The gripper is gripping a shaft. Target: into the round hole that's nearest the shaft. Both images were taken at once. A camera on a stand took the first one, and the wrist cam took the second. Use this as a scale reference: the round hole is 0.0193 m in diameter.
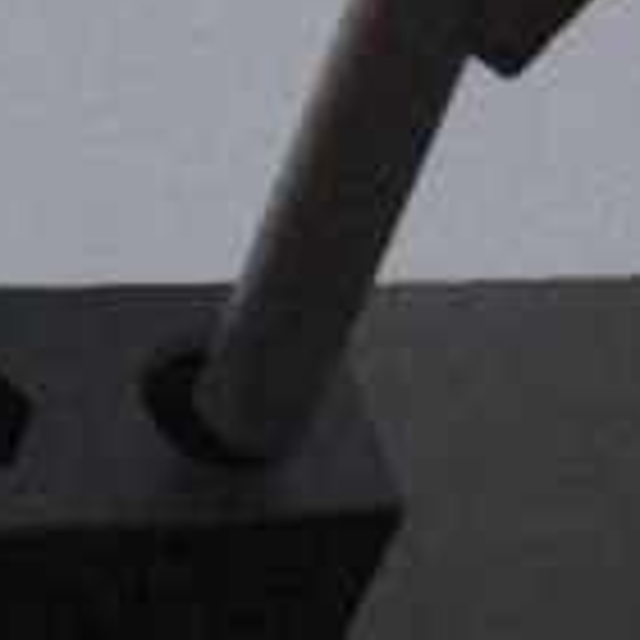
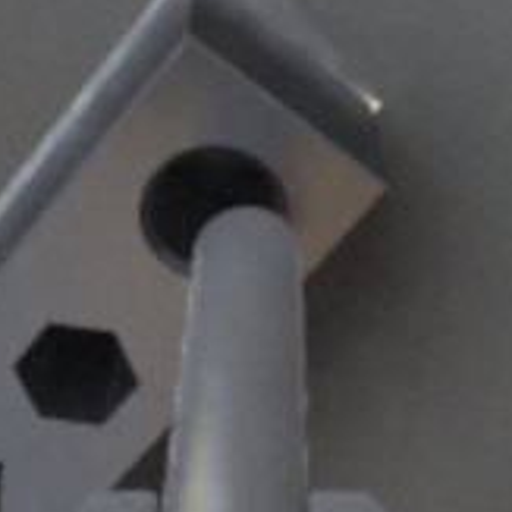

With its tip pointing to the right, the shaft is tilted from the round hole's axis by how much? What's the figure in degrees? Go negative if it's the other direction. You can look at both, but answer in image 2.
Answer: 1
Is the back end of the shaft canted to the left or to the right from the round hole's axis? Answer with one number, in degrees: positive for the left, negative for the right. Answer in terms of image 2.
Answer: 1
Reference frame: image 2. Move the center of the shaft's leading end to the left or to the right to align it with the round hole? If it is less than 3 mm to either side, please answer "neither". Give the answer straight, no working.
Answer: left
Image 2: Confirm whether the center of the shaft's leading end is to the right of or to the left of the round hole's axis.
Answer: right
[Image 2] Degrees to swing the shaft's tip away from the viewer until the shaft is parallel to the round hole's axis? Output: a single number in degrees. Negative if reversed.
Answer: -1
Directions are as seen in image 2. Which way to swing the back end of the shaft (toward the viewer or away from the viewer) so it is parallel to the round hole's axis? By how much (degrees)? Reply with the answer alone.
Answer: 1 degree away
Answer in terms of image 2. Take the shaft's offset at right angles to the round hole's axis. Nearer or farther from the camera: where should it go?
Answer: nearer
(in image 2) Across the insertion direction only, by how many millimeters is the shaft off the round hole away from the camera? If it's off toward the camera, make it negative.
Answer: +3.7 mm
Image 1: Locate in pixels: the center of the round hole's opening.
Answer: (224, 399)
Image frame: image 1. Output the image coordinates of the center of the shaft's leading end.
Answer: (254, 405)
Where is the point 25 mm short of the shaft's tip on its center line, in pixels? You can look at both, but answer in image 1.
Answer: (314, 258)
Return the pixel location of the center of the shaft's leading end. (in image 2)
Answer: (247, 256)
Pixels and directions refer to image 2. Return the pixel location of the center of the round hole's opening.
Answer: (214, 215)
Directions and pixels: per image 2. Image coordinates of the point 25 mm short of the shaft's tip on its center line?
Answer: (244, 338)
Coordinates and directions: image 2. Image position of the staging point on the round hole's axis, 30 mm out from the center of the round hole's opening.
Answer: (210, 312)
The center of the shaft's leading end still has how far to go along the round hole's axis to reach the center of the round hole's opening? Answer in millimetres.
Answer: 6.1 mm
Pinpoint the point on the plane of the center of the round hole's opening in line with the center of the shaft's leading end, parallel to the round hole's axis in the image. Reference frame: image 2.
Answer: (247, 238)
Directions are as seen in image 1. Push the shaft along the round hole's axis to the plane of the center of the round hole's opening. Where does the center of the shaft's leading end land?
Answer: (239, 439)
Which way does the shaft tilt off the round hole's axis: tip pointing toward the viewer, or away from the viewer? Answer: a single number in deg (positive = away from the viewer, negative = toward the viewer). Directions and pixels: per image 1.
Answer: -1
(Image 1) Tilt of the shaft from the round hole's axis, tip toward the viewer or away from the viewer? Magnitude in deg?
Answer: 1 degree toward
